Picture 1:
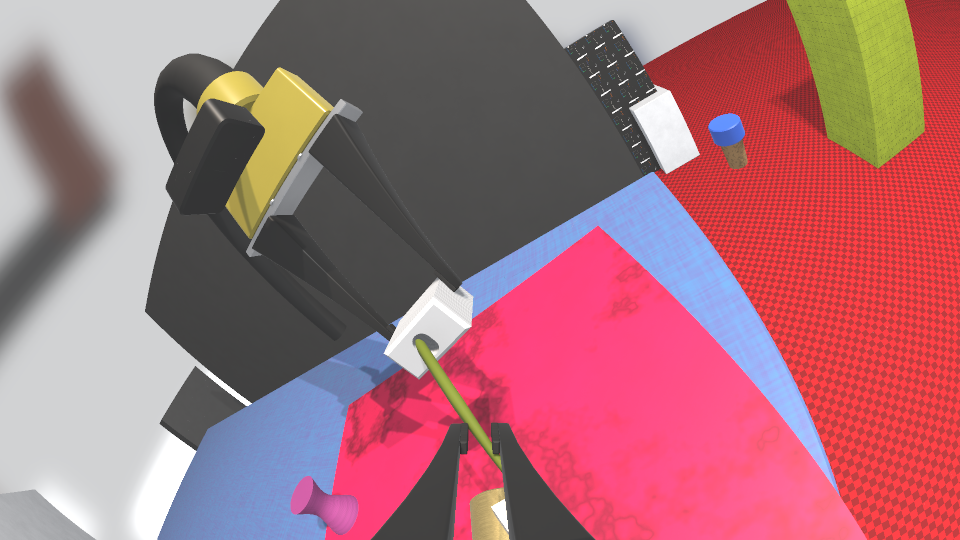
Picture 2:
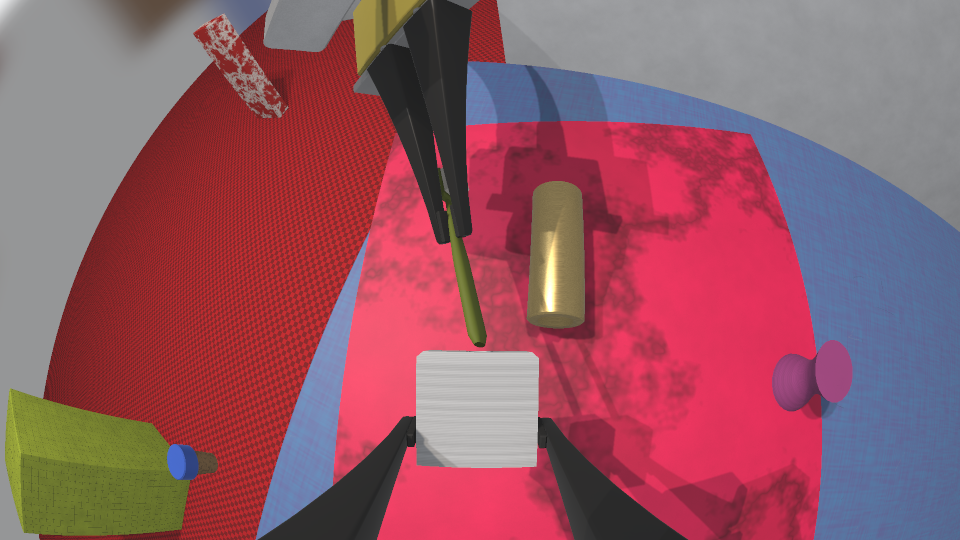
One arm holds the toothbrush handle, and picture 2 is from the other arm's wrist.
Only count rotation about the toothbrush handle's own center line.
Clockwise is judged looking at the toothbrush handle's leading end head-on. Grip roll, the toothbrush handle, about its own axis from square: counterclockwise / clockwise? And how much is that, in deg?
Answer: Clockwise, 9°

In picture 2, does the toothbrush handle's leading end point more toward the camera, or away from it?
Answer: Toward
